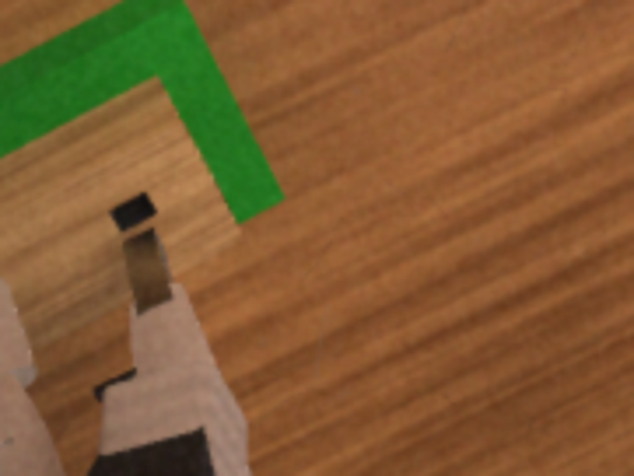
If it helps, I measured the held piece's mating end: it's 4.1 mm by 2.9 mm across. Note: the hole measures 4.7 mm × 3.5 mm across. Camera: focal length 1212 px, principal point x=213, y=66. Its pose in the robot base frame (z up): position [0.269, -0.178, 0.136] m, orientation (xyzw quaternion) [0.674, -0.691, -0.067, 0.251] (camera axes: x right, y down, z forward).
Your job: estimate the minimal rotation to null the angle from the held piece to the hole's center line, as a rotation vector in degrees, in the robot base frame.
[4, 2, 0]
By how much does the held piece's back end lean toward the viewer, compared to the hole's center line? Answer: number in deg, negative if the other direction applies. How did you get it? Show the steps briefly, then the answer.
If it were straight, the held piece would be seen about 36° from end-on
It's seen about 37° from end-on
Its back end leans 37 - 36 = 1° away from the viewer, so its leading end points toward the viewer
=> -1
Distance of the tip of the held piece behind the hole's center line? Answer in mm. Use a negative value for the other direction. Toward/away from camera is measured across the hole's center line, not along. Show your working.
Leading end at x=142, y=243, hole at x=133, y=212
Gap along the axis ≈ 3.2 mm
Pushed straight in, it lands at x=136, y=227
Its miss has a component of 15.5 px away from the viewer
Scale that way ≈ 7.11 px/mm
Offset = 15.5 / 7.11 = 2.2 mm
=> 2.2
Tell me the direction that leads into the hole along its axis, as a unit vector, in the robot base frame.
[0.00, 0.00, -1.00]
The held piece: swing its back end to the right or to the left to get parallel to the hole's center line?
Right
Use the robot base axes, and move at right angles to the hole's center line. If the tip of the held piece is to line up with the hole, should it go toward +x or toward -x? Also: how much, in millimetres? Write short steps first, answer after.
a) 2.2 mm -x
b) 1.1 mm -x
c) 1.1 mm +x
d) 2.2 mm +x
Move to the right ≈ 0.3 mm, along [0.30, -0.95, 0.00]
Move away from the viewer ≈ -2.2 mm, along [-0.95, -0.30, 0.00]
x: 0.3 × 0.3 + -2.2 × -0.95 = 2.2 mm
=> d
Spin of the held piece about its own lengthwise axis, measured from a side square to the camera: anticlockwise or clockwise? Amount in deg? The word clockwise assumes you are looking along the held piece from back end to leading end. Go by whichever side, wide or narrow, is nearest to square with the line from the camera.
Can't tell exactly from this view: somewhere between 11 degrees clockwise and 17 degrees anticlockwise. I'd look again from closer, or from another side.
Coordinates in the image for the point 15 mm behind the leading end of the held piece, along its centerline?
x=163, y=328
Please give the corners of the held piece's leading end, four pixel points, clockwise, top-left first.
x=120, y=241, x=153, y=226, x=163, y=244, x=131, y=259
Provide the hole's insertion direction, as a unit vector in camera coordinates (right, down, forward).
[-0.26, -0.43, 0.86]
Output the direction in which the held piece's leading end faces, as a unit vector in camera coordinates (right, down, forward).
[-0.20, -0.46, 0.87]
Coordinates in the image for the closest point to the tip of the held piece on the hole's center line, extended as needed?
x=139, y=227
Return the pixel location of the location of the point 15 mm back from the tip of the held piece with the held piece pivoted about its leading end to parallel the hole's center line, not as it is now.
x=172, y=324
